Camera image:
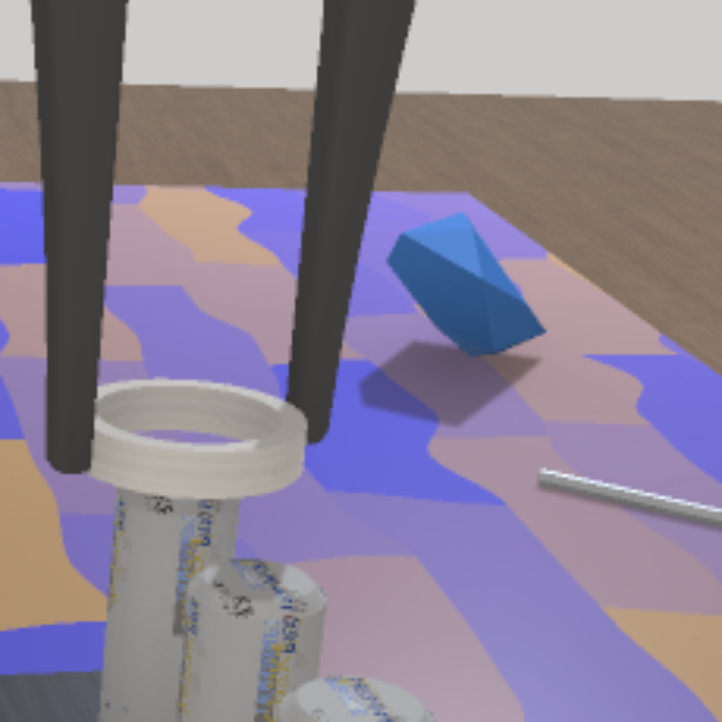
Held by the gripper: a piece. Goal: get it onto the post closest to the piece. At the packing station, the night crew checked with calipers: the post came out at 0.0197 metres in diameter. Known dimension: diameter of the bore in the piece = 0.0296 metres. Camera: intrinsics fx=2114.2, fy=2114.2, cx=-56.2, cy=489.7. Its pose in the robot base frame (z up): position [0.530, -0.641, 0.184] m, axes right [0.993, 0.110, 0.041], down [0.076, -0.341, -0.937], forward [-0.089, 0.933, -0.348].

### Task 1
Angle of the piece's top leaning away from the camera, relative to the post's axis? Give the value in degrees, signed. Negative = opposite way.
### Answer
0
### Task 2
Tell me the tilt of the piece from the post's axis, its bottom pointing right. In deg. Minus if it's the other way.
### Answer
0
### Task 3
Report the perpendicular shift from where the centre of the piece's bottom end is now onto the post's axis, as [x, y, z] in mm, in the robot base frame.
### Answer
[-0.6, 1.1, 0.0]
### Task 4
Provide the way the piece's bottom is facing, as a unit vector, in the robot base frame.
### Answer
[0.00, -0.01, -1.00]
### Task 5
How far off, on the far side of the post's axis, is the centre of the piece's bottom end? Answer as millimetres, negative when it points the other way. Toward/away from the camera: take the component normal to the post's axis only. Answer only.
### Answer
-1.1
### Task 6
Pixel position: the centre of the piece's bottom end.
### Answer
(184, 460)
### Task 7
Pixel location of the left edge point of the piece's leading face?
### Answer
(68, 450)
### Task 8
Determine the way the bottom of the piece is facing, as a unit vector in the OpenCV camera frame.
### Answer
[-0.04, 0.94, 0.34]
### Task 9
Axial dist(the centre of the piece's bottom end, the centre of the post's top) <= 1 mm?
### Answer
No
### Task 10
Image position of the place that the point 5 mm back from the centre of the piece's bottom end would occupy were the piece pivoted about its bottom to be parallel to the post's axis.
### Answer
(187, 430)
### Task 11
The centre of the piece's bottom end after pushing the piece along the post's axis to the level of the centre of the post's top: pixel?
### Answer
(182, 485)
